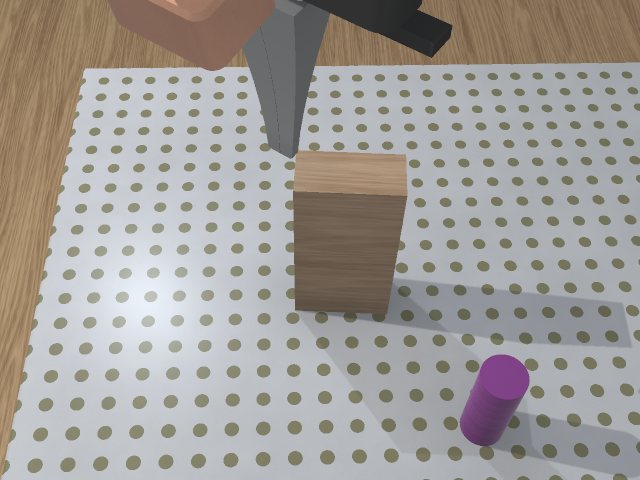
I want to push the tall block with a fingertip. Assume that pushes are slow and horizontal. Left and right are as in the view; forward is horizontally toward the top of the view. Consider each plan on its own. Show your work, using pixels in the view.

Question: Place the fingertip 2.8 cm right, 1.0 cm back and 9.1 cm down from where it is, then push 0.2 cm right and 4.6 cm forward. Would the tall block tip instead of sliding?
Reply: Center of mass: (345, 239)
Path: (339, 281) to (341, 213)
The push is 8.0 cm up, and the edge of the base is 1.4 cm past the center of mass.
Tipping takes table friction over about 0.2, and most tables have more.
Answer: Yes

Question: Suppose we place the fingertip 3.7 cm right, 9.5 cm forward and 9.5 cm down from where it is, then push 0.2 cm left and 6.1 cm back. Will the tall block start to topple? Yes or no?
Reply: Center of mass: (345, 239)
Path: (349, 140) to (348, 219)
The push is 7.7 cm up, and the edge of the base is 1.4 cm past the center of mass.
Tipping takes table friction over about 0.2, and most tables have more.
Answer: Yes
